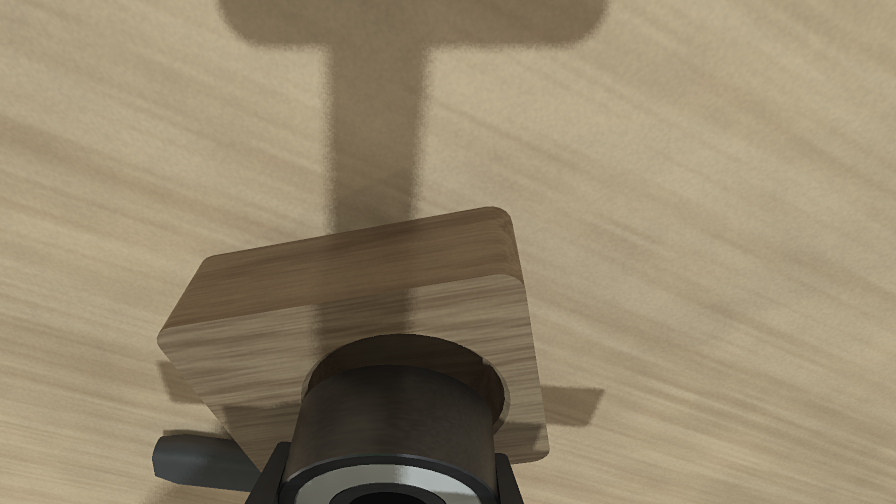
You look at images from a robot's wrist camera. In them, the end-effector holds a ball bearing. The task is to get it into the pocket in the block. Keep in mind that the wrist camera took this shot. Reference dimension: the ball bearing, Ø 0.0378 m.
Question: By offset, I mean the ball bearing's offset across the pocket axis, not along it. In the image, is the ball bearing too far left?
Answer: Yes
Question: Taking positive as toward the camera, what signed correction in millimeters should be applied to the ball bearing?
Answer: +4.9 mm
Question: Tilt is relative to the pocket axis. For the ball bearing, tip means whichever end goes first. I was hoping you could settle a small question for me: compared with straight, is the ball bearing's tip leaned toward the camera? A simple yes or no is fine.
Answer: Yes
